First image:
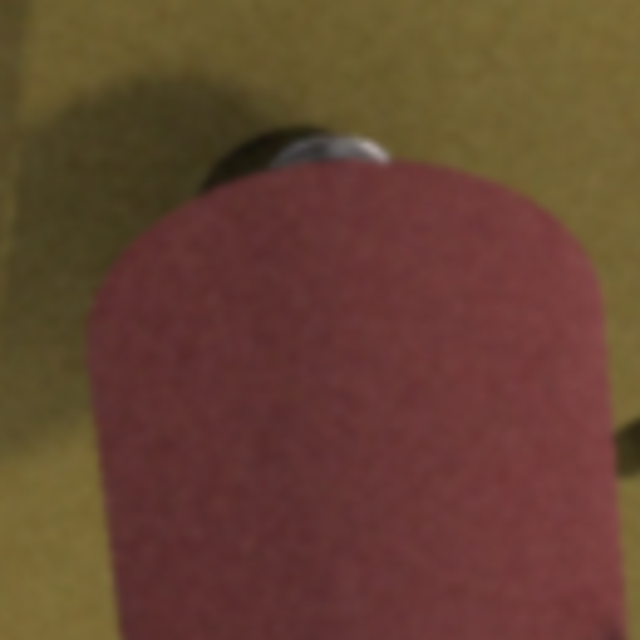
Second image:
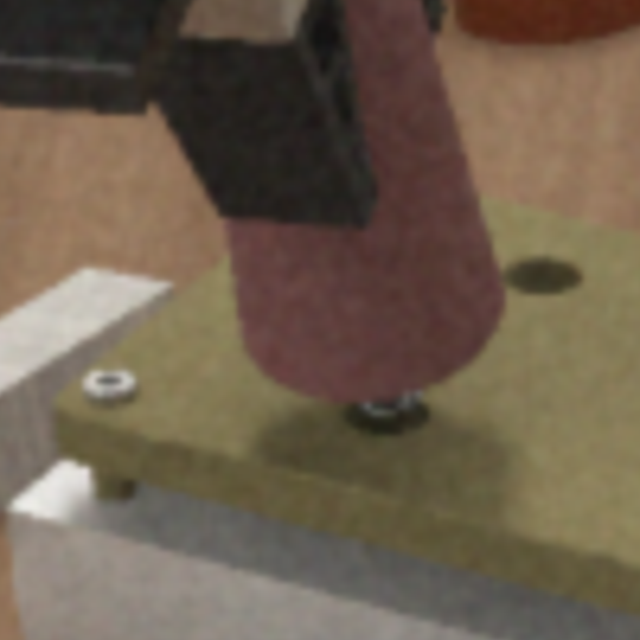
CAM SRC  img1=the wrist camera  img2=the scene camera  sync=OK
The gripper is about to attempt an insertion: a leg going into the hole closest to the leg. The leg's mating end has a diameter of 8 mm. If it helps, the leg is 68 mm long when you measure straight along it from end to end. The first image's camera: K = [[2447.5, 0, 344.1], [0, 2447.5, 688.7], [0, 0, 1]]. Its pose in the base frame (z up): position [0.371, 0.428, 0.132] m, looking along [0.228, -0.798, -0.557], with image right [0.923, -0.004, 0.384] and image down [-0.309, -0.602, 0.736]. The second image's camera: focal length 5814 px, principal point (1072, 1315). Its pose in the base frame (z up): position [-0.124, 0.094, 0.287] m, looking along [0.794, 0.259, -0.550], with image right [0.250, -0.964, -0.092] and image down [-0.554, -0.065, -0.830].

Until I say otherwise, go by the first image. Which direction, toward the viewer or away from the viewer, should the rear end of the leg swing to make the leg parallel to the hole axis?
Away
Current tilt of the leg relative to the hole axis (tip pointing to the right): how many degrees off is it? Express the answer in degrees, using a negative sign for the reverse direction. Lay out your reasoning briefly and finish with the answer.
Tip at (329, 180)
20 mm back along its center line: (357, 460)
If it were straight, that would be at (461, 455)
The difference has a component of 96.6 px to the left
At about 18.72 px/mm, that's 96.6 / 18.72 = 5.2 mm
Its rear end leans asin(5.2 / 20) = 15° that way, so its tip points to the right
Answer: 15
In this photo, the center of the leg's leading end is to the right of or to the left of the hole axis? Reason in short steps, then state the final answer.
Tip at (329, 180), hole at (274, 184)
Gap along the axis ≈ 1.2 mm
Pushed straight in, it lands at (322, 164)
Its miss has a component of 52.1 px to the right
Scale that way ≈ 17.42 px/mm
Offset = 52.1 / 17.42 = 3.0 mm
Answer: Right
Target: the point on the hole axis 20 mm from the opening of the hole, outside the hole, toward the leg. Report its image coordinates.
(402, 459)
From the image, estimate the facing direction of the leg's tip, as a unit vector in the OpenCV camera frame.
[-0.08, -0.85, 0.52]
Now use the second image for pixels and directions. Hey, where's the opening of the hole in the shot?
(386, 414)
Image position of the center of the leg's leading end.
(390, 390)
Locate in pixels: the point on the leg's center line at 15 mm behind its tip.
(367, 287)
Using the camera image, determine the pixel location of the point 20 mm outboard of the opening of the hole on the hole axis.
(384, 245)
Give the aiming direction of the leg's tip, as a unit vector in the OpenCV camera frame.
[0.07, 0.61, 0.79]
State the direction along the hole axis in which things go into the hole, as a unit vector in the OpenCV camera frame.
[-0.06, 0.80, 0.60]
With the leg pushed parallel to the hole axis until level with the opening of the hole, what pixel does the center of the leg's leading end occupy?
(390, 400)
